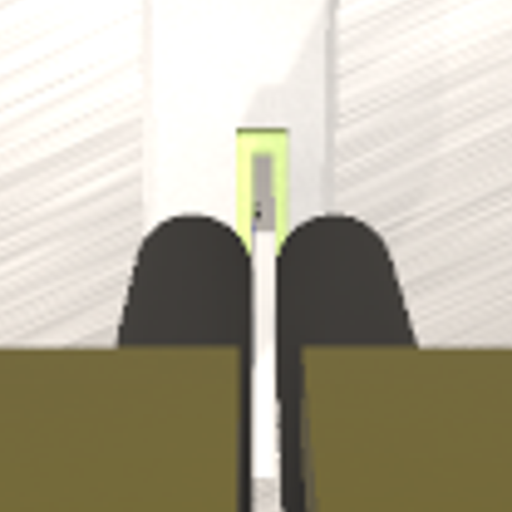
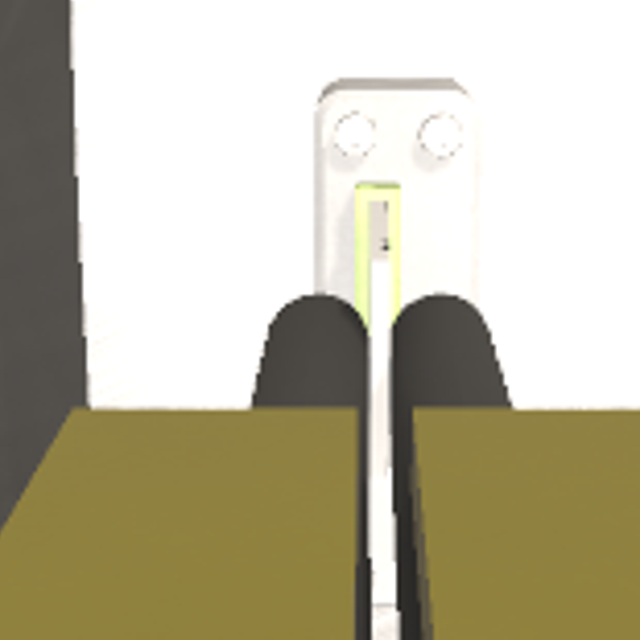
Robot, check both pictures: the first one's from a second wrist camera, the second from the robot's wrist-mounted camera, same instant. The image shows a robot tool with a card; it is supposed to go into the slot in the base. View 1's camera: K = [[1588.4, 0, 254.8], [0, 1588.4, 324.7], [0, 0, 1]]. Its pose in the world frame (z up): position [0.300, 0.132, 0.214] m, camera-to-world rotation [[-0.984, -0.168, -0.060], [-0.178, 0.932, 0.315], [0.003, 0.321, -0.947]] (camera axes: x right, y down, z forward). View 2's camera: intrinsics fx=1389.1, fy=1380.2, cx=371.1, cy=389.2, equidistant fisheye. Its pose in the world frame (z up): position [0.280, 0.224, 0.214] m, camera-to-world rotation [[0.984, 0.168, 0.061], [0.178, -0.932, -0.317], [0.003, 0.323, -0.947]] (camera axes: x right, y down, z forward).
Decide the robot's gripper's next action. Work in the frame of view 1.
It's lined up and straight, so slide it straight in.
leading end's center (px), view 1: (261, 260)
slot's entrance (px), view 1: (261, 257)
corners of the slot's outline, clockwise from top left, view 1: (250, 149), (274, 149), (272, 361), (249, 361)
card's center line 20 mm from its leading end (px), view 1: (263, 317)
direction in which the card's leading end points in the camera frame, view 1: [0.00, -0.32, 0.95]
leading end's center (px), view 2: (377, 294)
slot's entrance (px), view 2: (377, 295)
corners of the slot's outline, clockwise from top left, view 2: (367, 200), (388, 200), (387, 387), (366, 387)
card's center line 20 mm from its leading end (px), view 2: (378, 340)
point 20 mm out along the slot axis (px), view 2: (378, 341)
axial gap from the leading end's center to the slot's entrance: 0.2 mm
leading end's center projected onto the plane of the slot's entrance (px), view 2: (377, 294)
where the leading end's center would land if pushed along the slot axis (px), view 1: (261, 259)
